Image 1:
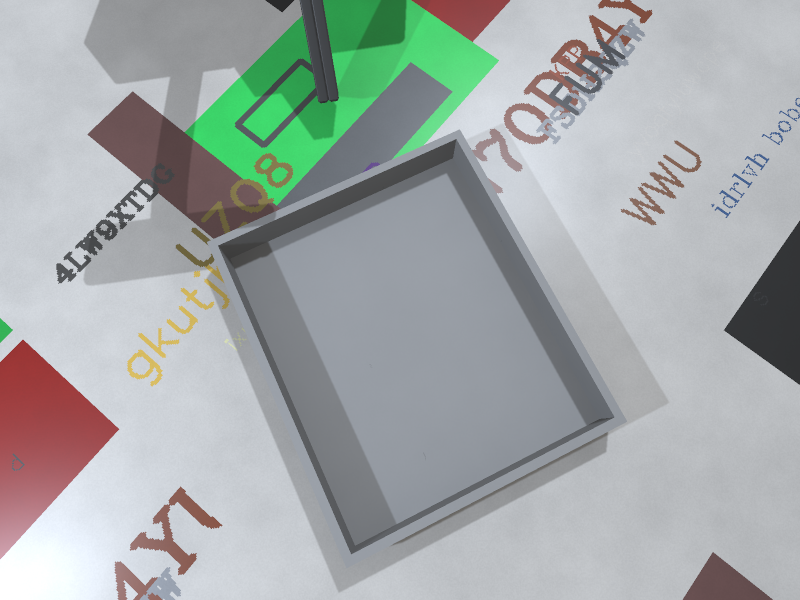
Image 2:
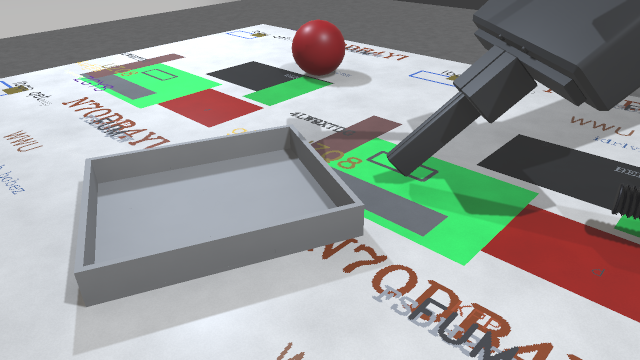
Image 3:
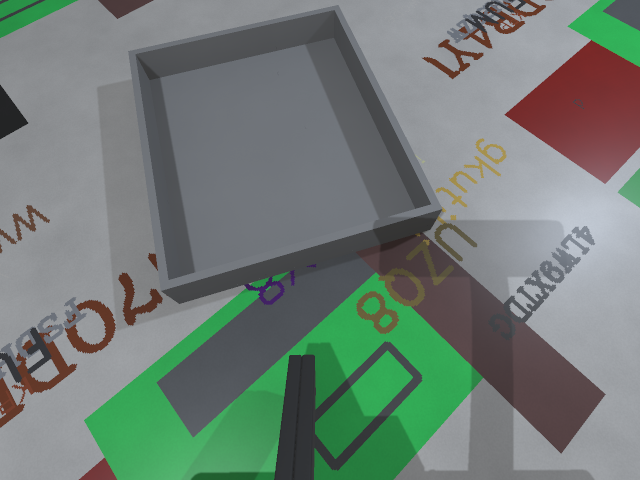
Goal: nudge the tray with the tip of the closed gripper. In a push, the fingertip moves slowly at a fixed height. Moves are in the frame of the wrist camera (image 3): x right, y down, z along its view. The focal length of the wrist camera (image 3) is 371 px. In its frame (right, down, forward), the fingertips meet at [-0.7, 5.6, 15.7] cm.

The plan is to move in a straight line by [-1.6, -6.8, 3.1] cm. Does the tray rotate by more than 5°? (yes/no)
no
